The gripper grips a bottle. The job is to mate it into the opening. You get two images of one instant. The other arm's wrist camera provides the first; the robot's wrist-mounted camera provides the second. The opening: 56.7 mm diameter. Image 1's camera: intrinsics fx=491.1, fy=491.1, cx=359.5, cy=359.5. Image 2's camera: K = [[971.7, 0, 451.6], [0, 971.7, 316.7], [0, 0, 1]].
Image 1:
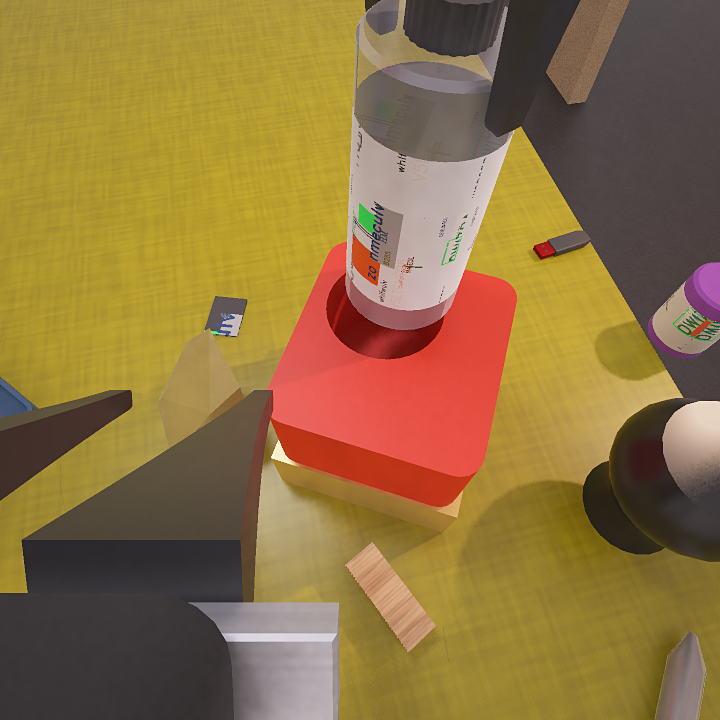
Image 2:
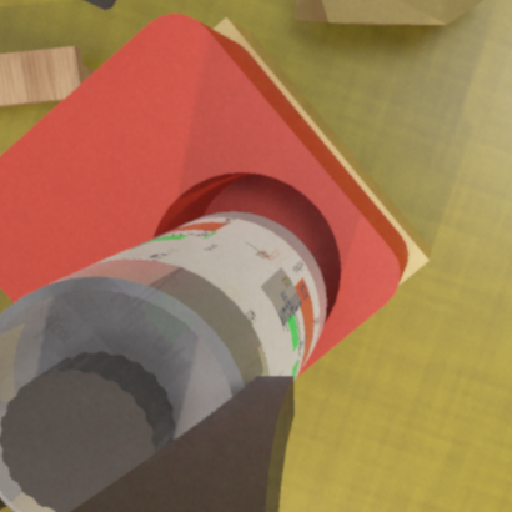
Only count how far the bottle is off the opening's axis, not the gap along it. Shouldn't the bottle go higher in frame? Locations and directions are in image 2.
Yes
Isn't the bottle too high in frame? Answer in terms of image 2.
No
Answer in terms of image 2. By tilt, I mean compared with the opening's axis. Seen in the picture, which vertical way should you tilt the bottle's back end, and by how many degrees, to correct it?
Up, 3°
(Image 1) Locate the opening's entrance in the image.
(385, 307)
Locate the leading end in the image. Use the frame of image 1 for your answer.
(399, 286)
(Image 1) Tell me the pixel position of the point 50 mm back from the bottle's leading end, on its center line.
(416, 203)
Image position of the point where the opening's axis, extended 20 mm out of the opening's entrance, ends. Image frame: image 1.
(387, 281)
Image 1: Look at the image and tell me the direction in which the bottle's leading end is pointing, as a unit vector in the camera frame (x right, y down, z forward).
[-0.05, 0.50, 0.86]
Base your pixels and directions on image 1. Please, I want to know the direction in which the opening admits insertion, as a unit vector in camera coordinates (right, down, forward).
[-0.01, 0.48, 0.88]
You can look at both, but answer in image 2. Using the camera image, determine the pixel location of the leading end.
(238, 299)
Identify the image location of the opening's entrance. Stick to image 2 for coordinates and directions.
(245, 269)
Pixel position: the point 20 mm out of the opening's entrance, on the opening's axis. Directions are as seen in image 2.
(229, 277)
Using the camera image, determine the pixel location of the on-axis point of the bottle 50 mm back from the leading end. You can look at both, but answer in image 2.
(192, 340)
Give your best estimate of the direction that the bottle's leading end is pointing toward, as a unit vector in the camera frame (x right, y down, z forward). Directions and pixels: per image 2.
[0.00, -0.21, 0.98]
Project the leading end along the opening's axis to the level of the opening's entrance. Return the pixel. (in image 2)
(246, 294)
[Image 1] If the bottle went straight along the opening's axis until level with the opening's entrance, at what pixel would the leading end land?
(398, 300)
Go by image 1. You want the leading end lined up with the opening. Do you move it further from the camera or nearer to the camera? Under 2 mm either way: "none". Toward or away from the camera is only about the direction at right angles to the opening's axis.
Nearer
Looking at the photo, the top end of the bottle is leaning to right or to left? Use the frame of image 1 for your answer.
right
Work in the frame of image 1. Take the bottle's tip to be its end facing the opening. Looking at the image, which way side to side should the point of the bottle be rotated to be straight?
Right
